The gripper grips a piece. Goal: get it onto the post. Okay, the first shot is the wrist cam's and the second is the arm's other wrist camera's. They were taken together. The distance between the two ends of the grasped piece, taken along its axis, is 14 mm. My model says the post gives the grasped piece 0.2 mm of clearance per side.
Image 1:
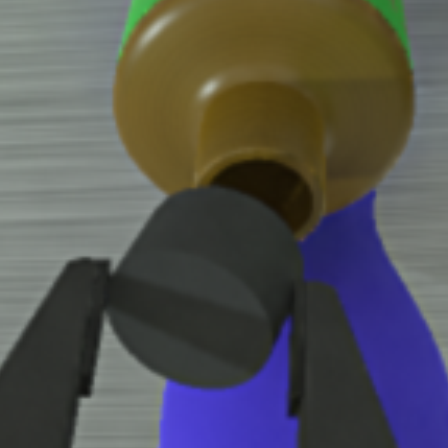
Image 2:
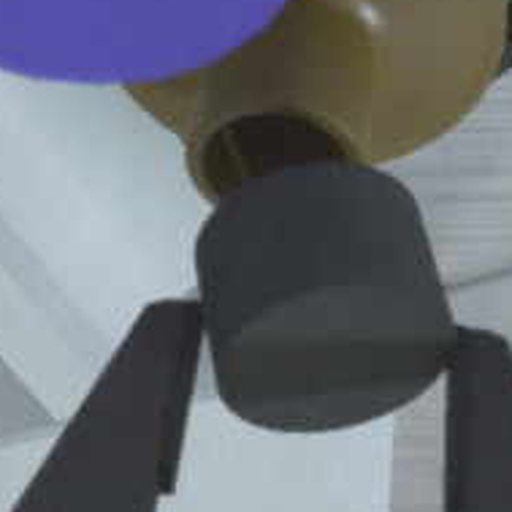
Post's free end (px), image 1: (258,202)
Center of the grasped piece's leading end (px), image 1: (224,255)
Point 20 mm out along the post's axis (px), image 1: (253,303)
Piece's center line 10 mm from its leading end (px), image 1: (199,301)
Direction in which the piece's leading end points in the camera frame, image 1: [0.29, -0.47, 0.83]
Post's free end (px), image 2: (275,168)
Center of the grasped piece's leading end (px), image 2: (308,238)
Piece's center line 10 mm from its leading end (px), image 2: (328,322)
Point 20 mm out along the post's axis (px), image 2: (252,324)
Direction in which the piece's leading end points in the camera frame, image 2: [-0.23, -0.69, 0.68]
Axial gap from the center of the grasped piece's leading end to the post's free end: 10.1 mm
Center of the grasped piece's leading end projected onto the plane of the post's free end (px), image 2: (317,163)
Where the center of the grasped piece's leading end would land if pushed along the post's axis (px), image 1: (228,206)
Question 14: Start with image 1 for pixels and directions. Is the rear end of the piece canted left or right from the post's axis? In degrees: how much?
Left, 16°
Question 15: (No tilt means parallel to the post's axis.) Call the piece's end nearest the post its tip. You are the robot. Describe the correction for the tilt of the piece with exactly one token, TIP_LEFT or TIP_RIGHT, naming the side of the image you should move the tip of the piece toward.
TIP_LEFT
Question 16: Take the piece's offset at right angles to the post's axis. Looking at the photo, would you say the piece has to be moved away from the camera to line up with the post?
No
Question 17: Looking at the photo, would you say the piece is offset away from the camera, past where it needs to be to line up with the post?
Yes
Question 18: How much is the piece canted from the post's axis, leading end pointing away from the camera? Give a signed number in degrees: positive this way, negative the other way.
3
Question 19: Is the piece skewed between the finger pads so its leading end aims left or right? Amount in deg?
Right, 16°
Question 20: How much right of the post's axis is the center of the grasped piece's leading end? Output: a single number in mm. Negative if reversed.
-4.1
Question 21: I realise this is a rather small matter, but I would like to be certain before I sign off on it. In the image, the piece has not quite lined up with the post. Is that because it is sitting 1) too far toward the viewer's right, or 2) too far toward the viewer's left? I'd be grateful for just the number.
2
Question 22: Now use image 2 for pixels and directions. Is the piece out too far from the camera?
No
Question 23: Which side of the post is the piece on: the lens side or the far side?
the lens side
